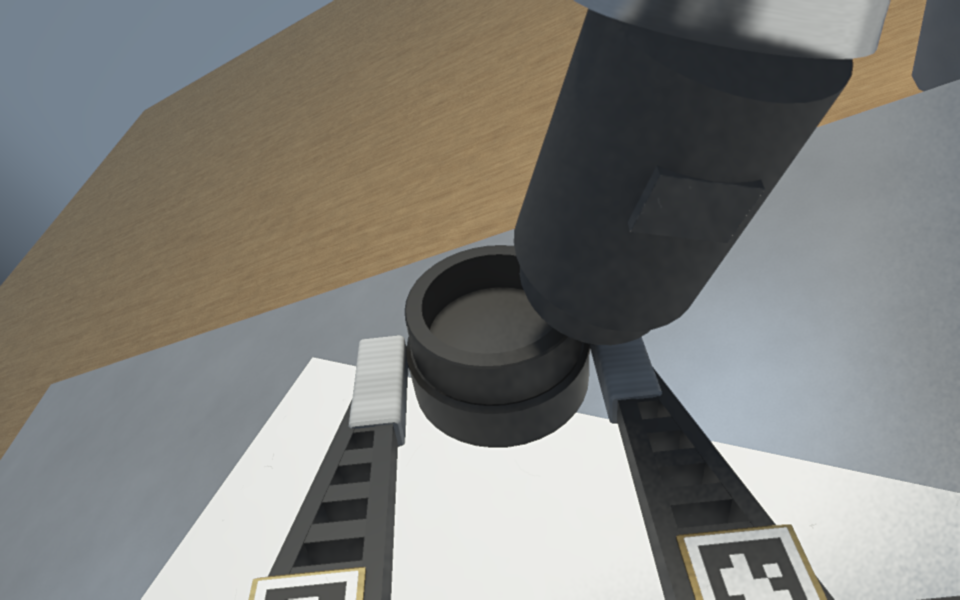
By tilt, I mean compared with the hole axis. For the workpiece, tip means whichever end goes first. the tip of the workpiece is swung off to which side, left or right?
left

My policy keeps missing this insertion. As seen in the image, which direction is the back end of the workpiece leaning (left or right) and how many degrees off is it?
Right, 17 degrees

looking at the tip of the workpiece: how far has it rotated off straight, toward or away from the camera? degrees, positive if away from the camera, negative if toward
+8°

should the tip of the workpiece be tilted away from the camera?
no

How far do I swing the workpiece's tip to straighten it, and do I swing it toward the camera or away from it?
8°, toward the camera

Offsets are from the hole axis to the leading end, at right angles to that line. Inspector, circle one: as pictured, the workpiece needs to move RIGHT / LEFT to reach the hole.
Left

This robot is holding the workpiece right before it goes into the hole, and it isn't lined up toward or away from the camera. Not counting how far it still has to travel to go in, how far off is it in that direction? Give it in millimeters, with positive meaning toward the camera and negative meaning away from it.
+3 mm
